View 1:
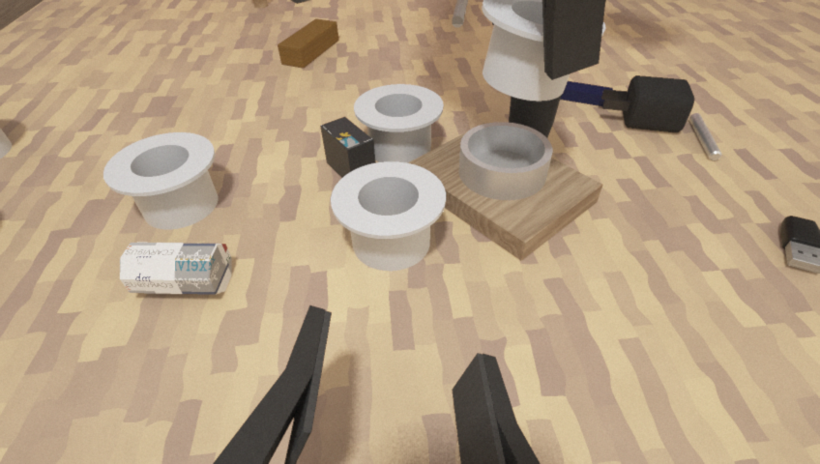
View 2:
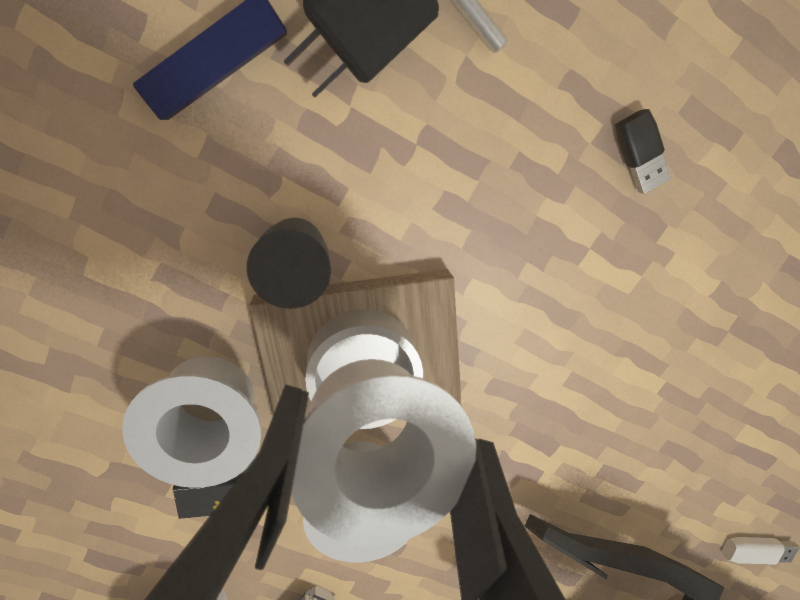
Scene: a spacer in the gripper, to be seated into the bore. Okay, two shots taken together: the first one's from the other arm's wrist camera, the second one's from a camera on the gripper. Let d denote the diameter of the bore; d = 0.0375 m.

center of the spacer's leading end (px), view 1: [523, 79]
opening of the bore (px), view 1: [506, 145]
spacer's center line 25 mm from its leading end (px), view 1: [540, 22]
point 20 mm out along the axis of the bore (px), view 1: [511, 108]
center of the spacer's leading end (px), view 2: [367, 413]
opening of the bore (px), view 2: [365, 379]
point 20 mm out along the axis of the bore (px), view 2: [368, 408]
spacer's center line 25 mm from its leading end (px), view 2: [383, 457]
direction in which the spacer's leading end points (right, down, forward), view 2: [-0.22, -0.26, 0.94]
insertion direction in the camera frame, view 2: [-0.12, -0.36, 0.92]
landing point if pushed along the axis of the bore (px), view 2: [362, 365]
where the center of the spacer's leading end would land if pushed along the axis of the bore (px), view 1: [513, 140]

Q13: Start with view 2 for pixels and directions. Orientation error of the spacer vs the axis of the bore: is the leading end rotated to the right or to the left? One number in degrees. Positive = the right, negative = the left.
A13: -6

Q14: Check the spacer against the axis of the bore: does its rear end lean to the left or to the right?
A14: right

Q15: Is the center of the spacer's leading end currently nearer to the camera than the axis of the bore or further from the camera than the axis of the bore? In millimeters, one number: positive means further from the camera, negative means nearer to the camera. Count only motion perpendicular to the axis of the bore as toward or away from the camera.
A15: -5.9

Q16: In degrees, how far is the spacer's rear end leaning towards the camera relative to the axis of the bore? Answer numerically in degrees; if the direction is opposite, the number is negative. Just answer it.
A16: 5

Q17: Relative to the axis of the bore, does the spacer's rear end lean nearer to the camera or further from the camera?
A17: nearer
